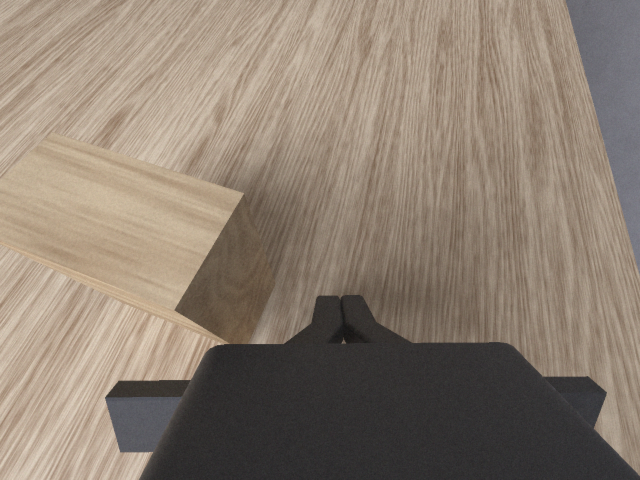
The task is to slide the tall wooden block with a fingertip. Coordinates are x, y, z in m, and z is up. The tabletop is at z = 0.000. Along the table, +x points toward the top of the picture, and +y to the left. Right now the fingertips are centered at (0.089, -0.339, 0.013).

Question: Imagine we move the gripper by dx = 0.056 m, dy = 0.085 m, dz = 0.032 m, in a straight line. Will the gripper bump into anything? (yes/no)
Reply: yes

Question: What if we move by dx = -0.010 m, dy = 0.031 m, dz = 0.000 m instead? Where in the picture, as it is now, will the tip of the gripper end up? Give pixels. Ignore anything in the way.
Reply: (261, 331)
